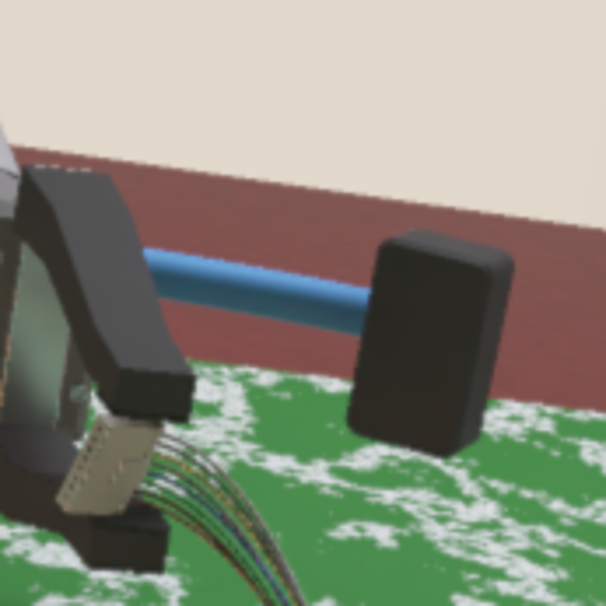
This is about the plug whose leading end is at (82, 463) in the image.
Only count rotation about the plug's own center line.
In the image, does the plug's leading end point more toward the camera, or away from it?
toward

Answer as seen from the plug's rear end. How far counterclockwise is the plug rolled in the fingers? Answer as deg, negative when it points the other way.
+16

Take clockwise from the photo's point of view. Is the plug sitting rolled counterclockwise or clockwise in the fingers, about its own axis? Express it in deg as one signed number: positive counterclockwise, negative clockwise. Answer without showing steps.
-16

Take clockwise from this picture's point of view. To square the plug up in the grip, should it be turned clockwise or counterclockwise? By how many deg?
16 deg counterclockwise
